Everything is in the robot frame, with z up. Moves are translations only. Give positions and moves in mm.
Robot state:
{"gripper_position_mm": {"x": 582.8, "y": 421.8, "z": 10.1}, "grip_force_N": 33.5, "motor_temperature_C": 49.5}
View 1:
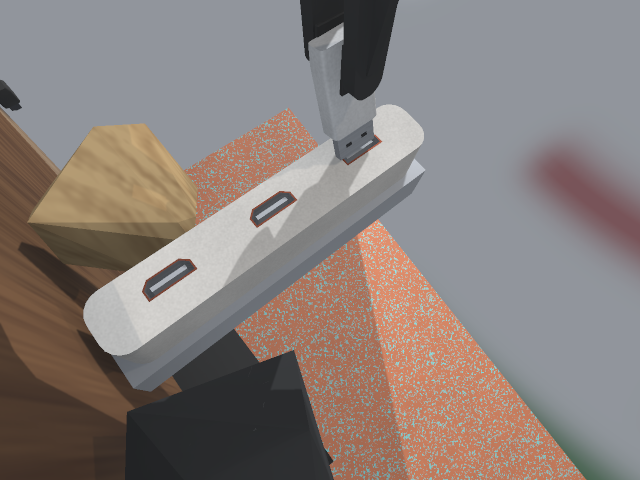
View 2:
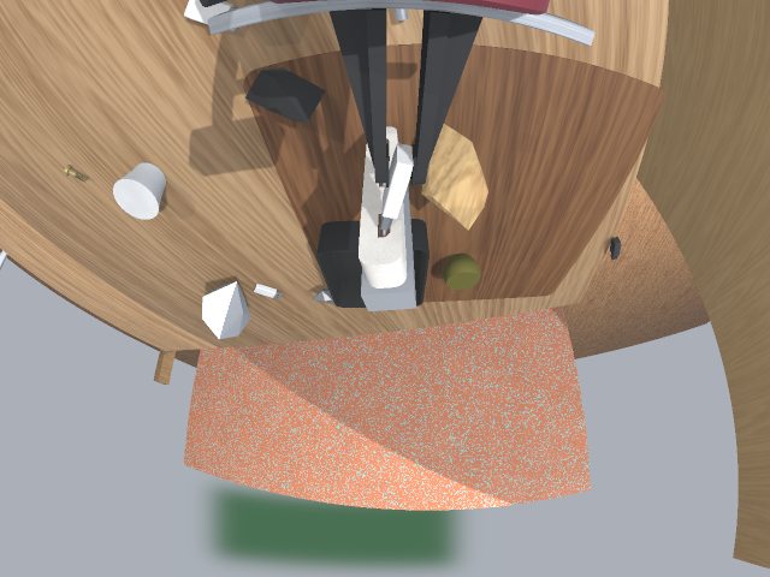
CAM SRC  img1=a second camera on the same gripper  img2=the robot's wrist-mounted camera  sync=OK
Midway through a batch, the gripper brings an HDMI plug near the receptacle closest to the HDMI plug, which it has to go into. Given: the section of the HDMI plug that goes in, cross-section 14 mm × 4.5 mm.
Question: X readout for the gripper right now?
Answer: 582.8
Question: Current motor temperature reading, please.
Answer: 49.5 C
